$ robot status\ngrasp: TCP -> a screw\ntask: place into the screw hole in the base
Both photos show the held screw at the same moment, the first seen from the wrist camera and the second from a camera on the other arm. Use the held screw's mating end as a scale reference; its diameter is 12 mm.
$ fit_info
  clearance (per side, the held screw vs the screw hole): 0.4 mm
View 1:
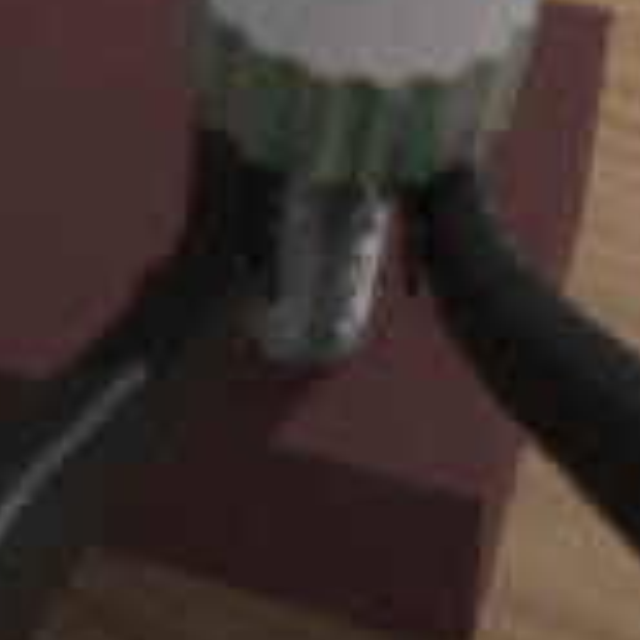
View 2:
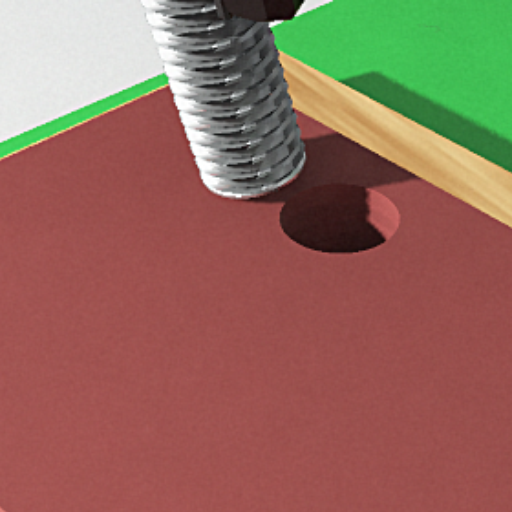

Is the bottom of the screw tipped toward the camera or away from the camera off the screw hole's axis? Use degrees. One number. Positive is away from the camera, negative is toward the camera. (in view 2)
2

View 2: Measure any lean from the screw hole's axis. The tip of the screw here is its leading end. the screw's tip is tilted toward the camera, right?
no

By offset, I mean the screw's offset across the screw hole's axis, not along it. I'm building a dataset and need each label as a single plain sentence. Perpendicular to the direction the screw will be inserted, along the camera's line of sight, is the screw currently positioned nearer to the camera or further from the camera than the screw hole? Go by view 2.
It is positioned further from the camera.

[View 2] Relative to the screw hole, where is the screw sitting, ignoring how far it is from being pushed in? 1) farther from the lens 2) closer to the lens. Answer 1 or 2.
1

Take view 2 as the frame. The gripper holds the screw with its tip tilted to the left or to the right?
The tip is tilted to the right.
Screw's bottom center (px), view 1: (304, 318)
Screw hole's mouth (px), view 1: (189, 306)
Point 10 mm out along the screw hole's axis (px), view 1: (179, 253)
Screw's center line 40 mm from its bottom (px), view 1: (354, 25)
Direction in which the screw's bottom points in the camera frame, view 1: [-0.11, 0.70, 0.71]
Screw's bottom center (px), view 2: (255, 168)
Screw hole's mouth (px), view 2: (339, 217)
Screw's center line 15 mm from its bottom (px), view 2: (217, 47)
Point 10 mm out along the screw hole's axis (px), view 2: (338, 136)
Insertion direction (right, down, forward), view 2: [-0.08, 0.71, 0.70]
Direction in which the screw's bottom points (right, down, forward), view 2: [0.11, 0.67, 0.73]
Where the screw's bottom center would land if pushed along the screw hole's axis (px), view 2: (255, 177)
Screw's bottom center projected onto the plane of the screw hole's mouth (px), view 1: (304, 324)

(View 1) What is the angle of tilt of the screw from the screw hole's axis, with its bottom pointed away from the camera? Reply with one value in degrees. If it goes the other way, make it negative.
-6

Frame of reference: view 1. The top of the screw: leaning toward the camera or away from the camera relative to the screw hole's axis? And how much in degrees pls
Away, 6°
